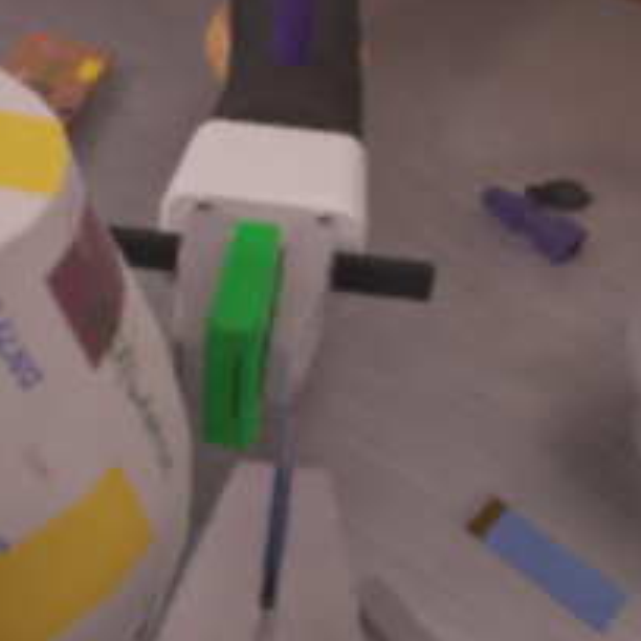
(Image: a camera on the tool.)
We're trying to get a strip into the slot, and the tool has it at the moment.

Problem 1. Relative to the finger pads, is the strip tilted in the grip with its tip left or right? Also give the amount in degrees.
0 degrees

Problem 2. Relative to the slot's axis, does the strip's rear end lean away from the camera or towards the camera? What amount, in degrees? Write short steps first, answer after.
If it were straight, the strip would be seen about 37° from end-on
It's seen about 37° from end-on
Its rear end leans 37 - 37 = 0°
Final answer: 0 degrees

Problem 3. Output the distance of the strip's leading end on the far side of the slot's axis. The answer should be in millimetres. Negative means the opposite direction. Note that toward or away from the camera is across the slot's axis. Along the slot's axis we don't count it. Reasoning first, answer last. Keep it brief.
Tip at (291, 404), slot at (235, 389)
Gap along the axis ≈ 12.0 mm
Pushed straight in, it lands at (295, 371)
Its miss has a component of 27.4 px towards the camera
Scale that way ≈ 3.66 px/mm
Offset = 27.4 / 3.66 = 7.5 mm
Final answer: -7.5

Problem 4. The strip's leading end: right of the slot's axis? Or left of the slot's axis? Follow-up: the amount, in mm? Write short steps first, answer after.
Tip at (291, 404), slot at (235, 389)
Gap along the axis ≈ 12.0 mm
Pushed straight in, it lands at (295, 371)
Its miss has a component of 55.9 px right
Scale that way ≈ 4.51 px/mm
Offset = 55.9 / 4.51 = 12.4 mm
Final answer: right, 12.4 mm

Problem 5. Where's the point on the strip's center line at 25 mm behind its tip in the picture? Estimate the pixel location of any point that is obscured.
(281, 486)

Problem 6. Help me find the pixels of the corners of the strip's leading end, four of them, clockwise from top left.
(295, 370), (297, 370), (287, 437), (285, 436)

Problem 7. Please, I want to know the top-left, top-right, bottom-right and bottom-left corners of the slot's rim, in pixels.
(235, 355), (239, 355), (235, 422), (231, 421)

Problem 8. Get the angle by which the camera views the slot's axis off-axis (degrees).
37 degrees

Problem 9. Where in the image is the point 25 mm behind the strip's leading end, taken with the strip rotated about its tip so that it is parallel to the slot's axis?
(281, 486)

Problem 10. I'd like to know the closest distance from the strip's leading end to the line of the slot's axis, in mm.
14.5 mm
